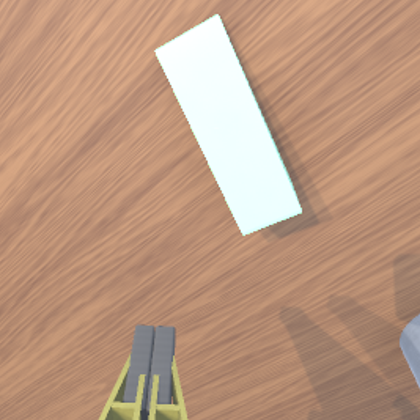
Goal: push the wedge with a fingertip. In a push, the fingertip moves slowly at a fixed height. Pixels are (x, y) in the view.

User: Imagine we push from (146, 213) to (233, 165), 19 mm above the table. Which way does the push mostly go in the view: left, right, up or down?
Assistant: right

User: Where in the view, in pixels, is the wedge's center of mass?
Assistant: (242, 152)

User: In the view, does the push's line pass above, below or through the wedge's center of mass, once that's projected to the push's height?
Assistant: Through it

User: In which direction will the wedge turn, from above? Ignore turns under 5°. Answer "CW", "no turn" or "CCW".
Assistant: no turn
